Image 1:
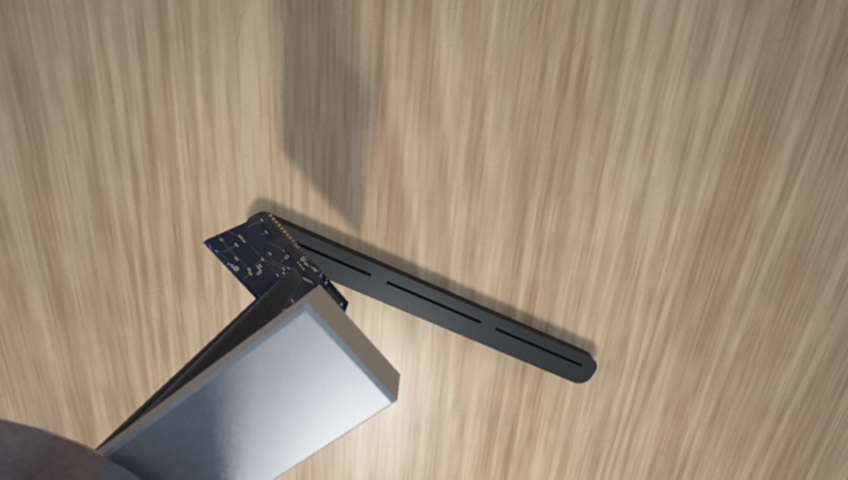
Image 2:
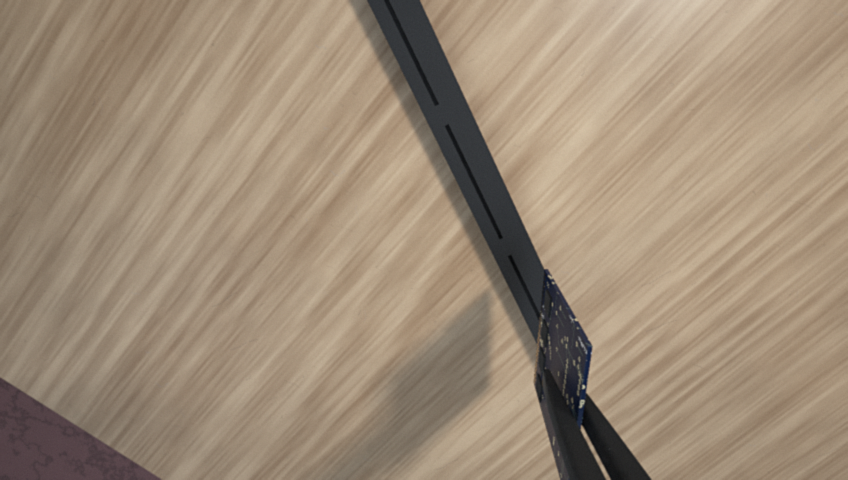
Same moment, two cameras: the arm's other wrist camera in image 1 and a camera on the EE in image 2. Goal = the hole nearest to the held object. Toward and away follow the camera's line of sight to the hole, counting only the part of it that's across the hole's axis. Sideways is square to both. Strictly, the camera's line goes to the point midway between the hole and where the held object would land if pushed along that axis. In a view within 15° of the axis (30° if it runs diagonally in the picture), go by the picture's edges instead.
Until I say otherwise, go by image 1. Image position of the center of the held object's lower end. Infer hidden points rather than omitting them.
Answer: [309, 259]

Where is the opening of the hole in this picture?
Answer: [320, 253]

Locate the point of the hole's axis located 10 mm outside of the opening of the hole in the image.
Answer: [315, 260]

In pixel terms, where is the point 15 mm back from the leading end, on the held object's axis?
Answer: [301, 268]

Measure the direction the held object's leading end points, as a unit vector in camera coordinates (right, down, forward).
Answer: [-0.05, -0.22, 0.97]

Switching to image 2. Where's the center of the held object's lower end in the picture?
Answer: [540, 328]

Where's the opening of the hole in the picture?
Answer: [533, 305]

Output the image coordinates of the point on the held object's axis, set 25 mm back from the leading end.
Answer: [552, 359]

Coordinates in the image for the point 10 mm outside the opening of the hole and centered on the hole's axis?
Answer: [538, 313]

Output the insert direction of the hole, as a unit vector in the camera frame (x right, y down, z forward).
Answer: [0.01, -0.26, 0.97]

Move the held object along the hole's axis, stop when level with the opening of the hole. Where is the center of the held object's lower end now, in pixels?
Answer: [530, 310]

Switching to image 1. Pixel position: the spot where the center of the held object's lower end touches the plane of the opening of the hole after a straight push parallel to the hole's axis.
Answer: [318, 247]

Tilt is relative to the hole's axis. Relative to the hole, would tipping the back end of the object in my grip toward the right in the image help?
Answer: No

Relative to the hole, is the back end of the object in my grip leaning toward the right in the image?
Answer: Yes

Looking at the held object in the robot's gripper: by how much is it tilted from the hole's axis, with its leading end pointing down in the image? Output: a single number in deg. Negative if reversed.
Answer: 4

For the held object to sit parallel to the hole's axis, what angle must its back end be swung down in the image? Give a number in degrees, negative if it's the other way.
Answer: 4

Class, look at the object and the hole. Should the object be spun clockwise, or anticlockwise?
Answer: anticlockwise

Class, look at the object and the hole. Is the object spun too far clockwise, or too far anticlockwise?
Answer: clockwise

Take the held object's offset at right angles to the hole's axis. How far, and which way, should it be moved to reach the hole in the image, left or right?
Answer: 1 mm right

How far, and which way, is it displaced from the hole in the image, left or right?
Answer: 1 mm left

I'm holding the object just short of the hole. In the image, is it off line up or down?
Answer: up

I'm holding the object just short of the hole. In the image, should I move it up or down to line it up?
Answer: down
